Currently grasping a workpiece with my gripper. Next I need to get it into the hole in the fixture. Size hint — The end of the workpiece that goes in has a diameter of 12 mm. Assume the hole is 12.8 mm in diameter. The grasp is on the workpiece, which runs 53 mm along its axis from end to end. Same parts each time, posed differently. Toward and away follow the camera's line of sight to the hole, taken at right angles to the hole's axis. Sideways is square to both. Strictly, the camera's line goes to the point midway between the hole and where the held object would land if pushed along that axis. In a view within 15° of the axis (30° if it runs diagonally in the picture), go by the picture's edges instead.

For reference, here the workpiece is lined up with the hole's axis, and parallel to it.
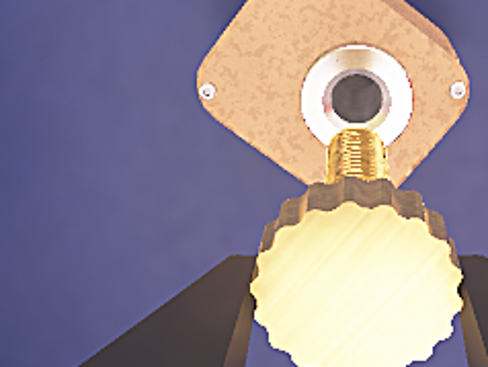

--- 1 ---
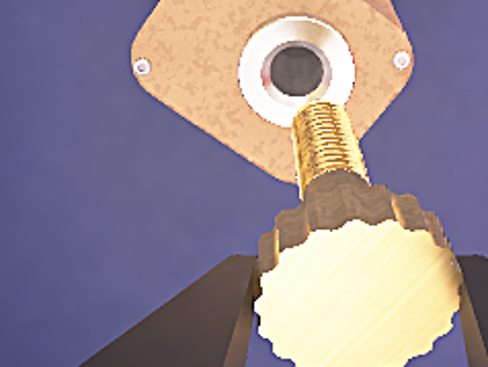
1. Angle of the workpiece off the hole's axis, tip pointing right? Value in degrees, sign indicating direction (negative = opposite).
-4
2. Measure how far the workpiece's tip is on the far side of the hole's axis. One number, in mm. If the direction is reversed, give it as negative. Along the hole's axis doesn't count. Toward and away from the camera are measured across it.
0
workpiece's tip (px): (321, 125)
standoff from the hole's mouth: 30 mm

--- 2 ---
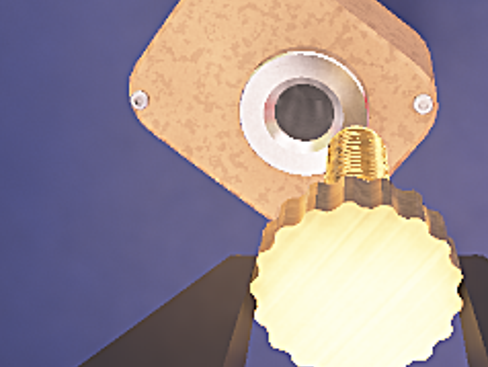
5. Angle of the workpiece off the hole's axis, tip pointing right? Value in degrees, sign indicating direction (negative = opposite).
-3
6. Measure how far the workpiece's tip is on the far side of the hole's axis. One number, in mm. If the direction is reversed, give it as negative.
2
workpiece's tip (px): (356, 152)
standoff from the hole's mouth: 8 mm

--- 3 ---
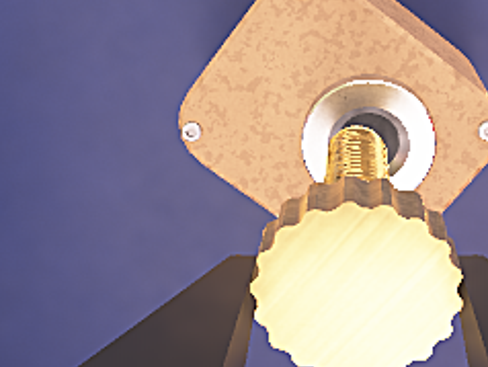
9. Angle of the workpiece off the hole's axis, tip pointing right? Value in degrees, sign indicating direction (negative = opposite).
0
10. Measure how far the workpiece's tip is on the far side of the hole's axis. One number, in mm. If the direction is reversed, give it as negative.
0
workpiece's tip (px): (356, 152)
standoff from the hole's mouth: 3 mm

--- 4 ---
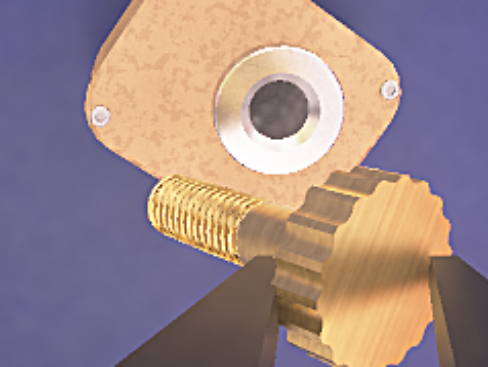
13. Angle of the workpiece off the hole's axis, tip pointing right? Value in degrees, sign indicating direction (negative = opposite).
-32
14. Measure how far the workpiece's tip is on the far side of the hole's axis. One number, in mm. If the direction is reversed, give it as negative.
5
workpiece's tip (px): (172, 204)
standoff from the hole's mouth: 14 mm

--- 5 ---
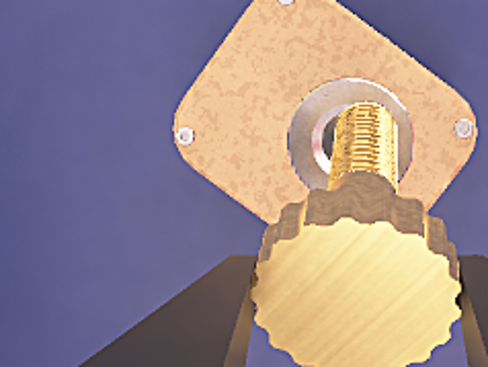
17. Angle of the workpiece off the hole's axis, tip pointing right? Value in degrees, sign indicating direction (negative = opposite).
2
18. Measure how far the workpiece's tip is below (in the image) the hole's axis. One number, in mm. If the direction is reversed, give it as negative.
-5
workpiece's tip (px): (366, 127)
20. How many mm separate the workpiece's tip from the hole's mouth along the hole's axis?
Unclear when looking along the axis: roughly 2 to 19 mm. A look from the side would settle it.

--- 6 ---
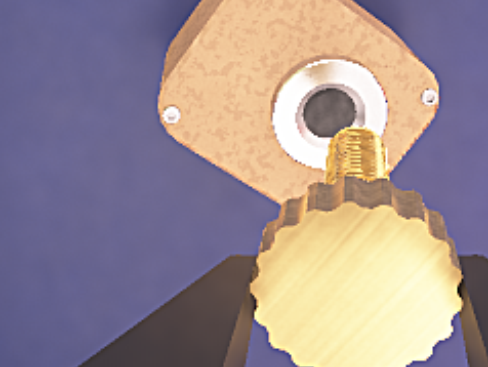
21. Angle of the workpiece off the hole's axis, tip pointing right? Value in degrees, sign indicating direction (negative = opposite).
9
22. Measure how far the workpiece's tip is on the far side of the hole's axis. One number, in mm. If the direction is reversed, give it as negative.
-2
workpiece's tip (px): (356, 152)
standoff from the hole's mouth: 27 mm

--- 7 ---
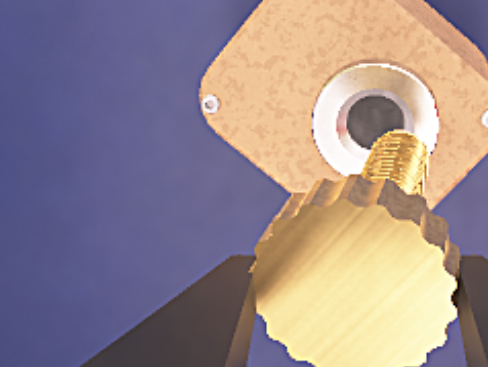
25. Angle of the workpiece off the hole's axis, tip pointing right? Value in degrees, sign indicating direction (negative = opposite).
6
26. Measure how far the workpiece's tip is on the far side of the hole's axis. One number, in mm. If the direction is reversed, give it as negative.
2
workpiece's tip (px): (400, 157)
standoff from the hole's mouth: 12 mm
